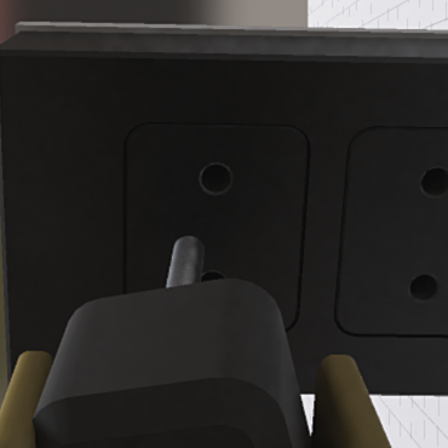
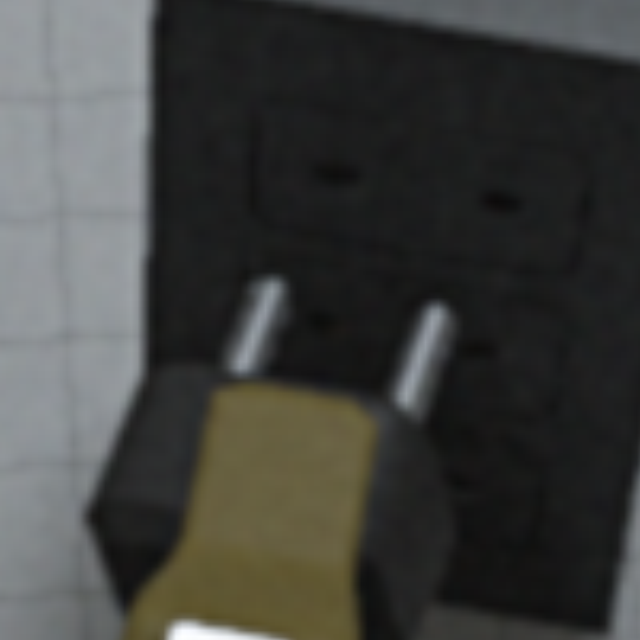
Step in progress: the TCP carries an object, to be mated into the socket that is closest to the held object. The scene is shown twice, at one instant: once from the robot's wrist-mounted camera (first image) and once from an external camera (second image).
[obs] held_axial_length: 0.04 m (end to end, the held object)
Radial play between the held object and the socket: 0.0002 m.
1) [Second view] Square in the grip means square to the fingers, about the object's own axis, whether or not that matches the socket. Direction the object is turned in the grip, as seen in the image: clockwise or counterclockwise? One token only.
counterclockwise

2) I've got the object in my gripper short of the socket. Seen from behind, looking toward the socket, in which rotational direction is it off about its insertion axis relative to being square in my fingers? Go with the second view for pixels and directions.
Counter-clockwise

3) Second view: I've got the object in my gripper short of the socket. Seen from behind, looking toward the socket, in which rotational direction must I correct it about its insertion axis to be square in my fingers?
Clockwise

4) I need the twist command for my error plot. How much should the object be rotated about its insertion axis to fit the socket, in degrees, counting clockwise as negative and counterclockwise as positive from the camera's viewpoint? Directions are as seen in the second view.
-15°

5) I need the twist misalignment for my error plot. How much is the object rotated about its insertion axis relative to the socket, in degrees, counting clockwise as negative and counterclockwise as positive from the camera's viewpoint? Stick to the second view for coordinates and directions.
15°

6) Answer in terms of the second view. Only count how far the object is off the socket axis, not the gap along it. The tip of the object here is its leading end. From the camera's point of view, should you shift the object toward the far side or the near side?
The far side

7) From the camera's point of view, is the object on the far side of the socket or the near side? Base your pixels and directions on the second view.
The near side

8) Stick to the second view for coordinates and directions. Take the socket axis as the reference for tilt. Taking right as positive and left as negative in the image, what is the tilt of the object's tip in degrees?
9°

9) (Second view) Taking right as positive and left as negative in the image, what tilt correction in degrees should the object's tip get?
-9°

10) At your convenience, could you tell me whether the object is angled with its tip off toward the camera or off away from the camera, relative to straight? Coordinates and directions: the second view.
Away

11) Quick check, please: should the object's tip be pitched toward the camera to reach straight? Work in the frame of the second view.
Yes

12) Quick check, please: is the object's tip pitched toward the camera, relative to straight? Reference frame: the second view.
No

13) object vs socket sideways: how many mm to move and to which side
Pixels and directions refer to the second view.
4.5 mm, right

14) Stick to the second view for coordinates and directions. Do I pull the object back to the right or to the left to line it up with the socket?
right

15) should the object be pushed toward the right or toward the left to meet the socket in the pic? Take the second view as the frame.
toward the right
